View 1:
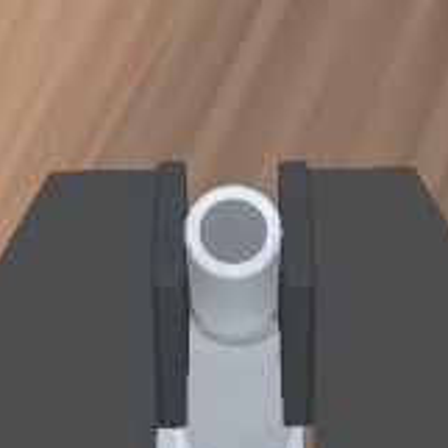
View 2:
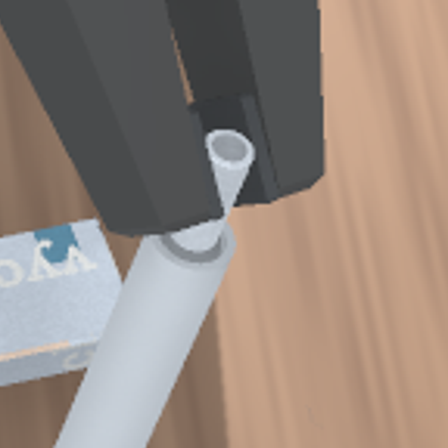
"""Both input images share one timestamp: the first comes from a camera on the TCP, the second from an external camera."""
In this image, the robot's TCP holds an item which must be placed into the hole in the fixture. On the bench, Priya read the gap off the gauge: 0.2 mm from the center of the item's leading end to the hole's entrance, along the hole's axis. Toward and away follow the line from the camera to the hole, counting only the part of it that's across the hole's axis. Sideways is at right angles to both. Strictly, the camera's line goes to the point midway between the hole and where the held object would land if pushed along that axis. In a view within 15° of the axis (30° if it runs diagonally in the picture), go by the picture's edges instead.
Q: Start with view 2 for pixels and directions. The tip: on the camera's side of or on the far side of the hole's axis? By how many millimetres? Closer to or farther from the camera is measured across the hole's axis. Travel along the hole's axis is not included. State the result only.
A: Far side, 1 mm
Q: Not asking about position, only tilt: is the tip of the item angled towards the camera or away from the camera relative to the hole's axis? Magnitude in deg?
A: 0°
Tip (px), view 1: (233, 293)
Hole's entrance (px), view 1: (237, 287)
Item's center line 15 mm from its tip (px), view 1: (233, 240)
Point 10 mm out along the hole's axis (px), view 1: (237, 253)
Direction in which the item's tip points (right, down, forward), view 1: [-0.01, 0.31, 0.95]
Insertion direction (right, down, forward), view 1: [-0.01, 0.31, 0.95]
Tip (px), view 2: (192, 231)
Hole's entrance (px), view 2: (192, 235)
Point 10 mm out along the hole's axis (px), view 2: (213, 188)
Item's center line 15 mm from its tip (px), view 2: (224, 160)
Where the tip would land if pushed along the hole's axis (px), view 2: (192, 232)
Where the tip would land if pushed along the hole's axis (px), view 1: (233, 293)
